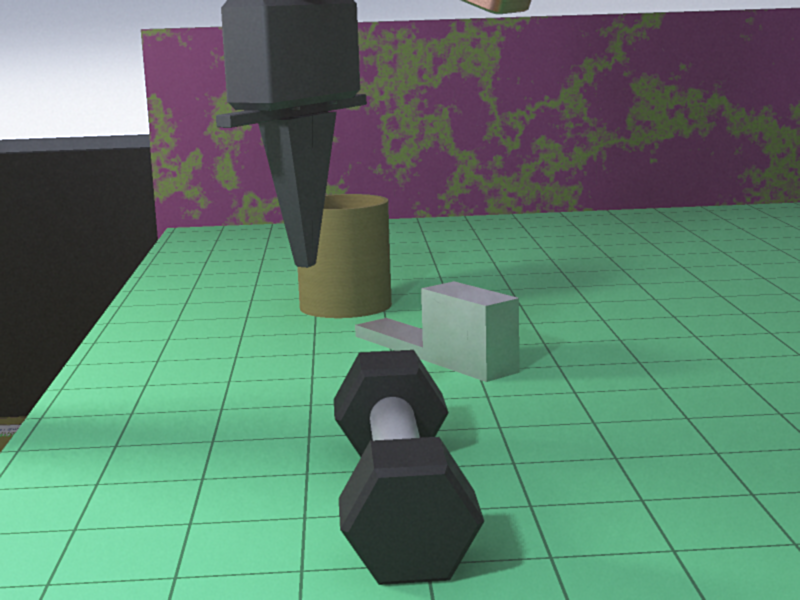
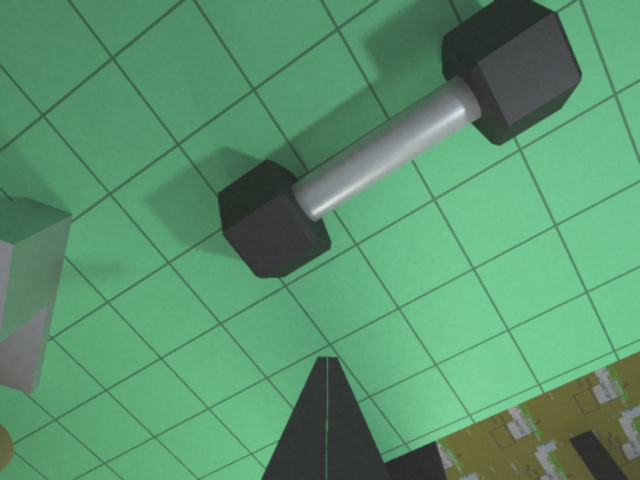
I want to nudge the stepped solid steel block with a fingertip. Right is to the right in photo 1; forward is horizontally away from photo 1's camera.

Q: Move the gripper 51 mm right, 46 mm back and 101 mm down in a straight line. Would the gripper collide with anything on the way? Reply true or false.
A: true
